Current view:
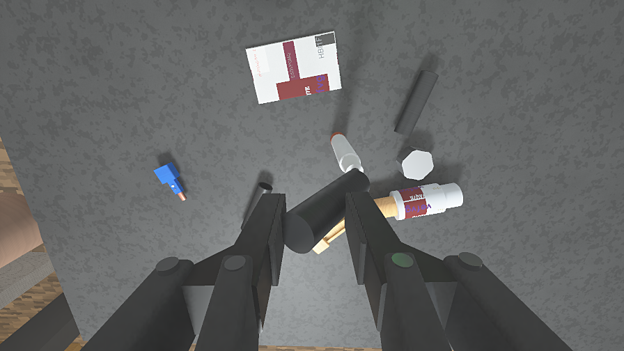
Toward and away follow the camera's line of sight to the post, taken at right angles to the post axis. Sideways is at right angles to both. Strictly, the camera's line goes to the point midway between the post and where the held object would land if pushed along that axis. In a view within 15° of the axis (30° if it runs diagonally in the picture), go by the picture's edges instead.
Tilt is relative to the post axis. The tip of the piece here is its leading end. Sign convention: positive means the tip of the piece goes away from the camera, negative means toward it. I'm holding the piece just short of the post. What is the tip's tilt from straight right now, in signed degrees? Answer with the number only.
17
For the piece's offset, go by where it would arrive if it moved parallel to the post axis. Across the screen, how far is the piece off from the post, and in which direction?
1.9 mm to the left
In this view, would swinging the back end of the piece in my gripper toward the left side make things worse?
Yes
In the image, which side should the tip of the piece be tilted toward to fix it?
Left
